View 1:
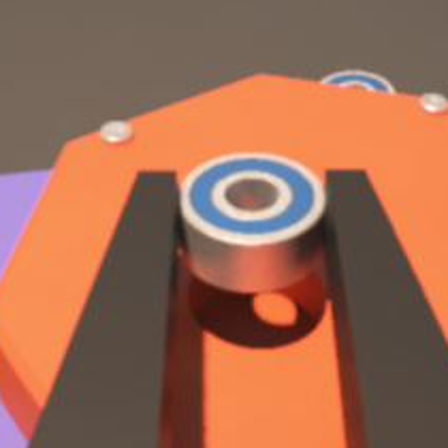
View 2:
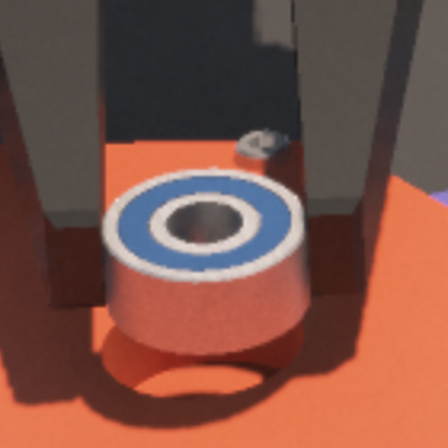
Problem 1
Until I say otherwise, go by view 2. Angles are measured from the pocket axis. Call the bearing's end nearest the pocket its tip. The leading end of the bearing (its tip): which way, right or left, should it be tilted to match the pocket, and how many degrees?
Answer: Right, 3°
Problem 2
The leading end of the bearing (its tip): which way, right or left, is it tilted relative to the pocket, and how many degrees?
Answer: Left, 3°
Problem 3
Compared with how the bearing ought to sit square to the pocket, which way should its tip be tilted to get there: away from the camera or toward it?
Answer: Toward it
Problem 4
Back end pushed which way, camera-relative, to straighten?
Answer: Away from the camera.
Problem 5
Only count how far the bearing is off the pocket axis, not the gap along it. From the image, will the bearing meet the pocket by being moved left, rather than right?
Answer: Yes
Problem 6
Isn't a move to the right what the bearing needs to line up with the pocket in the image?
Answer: No
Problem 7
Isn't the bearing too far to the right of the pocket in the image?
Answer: Yes
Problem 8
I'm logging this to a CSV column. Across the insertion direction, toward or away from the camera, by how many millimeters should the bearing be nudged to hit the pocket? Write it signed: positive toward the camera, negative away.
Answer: -3.8
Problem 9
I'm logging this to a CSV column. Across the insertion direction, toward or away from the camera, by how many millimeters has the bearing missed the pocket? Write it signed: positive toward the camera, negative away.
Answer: 3.8
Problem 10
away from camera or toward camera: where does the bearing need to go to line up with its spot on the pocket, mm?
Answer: away from camera, 3.8 mm
